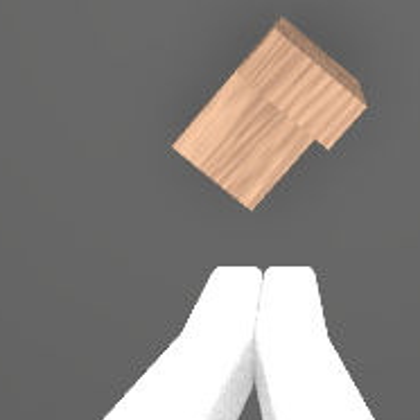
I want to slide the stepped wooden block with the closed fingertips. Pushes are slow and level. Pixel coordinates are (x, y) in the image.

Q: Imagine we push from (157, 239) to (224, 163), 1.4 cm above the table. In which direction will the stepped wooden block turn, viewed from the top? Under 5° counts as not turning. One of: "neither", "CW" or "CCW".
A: neither
